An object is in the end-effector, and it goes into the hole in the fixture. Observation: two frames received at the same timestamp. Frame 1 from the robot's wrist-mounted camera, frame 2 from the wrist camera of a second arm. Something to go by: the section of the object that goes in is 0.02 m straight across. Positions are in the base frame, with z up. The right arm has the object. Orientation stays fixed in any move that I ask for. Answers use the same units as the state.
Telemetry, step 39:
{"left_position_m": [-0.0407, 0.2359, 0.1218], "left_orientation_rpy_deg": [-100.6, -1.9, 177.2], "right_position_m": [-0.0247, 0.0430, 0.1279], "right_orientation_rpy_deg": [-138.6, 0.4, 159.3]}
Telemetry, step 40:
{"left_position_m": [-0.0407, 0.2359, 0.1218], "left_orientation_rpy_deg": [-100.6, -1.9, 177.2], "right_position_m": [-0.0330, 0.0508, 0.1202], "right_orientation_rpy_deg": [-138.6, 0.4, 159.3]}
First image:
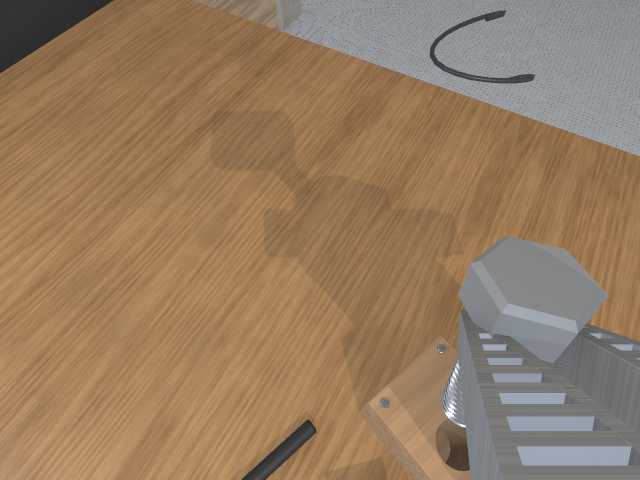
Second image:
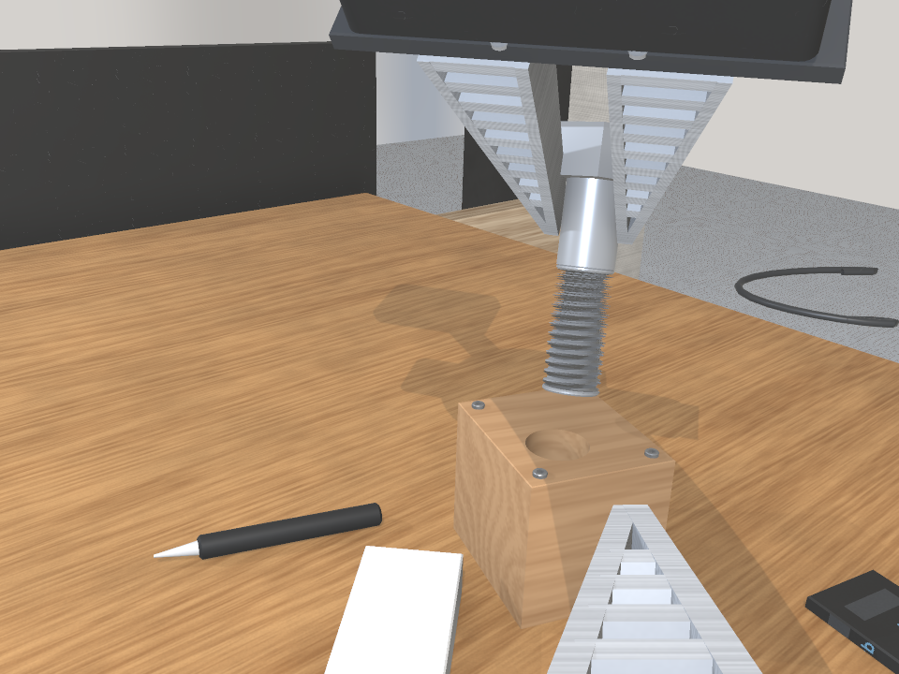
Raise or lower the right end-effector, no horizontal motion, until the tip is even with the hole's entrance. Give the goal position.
[-0.0330, 0.0508, 0.1074]
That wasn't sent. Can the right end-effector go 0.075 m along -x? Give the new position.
[-0.1080, 0.0508, 0.1202]
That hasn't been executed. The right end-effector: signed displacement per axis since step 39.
[-0.0083, 0.0078, -0.0077]
